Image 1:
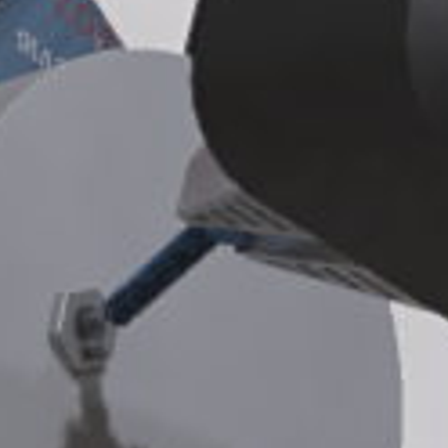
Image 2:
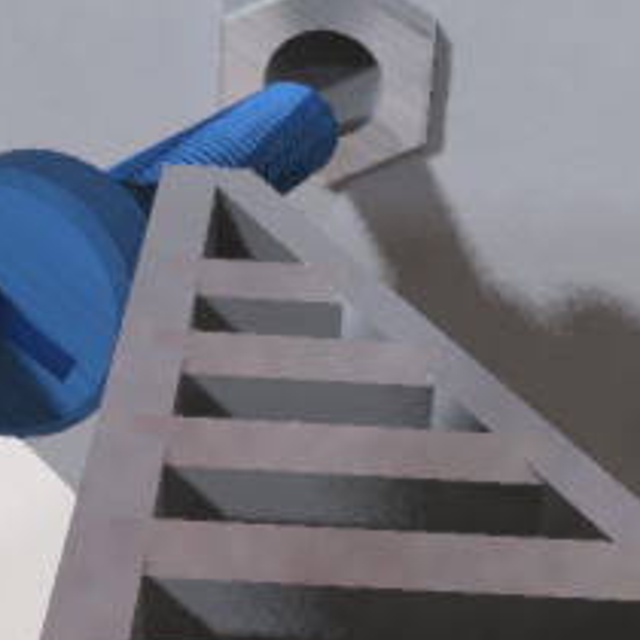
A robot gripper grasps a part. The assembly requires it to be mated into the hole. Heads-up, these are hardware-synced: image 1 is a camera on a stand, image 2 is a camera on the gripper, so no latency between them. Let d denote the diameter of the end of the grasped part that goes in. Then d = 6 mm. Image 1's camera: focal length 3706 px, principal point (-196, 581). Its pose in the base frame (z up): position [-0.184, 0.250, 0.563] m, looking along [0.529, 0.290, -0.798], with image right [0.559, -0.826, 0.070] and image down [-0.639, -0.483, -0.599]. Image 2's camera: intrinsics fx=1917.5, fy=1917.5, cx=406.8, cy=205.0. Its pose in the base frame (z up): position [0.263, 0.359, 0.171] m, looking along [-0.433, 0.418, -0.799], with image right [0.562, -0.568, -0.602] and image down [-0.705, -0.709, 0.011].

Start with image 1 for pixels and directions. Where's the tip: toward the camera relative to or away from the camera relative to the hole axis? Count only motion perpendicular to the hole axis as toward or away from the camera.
toward

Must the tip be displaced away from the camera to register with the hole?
yes

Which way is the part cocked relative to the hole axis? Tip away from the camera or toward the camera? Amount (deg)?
3° away

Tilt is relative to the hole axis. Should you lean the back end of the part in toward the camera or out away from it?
away

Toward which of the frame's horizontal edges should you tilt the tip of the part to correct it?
Toward the top edge
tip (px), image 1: (115, 313)
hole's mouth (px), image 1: (89, 326)
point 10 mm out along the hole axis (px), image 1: (129, 317)
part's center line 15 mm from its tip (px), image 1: (162, 271)
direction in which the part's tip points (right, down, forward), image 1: [-0.46, 0.41, 0.78]
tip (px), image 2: (292, 129)
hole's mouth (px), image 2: (323, 85)
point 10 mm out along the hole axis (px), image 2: (309, 160)
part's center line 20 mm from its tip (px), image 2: (166, 206)
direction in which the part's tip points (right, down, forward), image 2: [0.25, -0.22, 0.94]
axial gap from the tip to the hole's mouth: 7.6 mm
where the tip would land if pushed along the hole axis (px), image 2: (304, 73)
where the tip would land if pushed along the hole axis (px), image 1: (85, 320)

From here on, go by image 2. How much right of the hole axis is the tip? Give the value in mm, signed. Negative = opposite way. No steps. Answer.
-1.3

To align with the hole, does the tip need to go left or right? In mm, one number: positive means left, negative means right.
-1.3
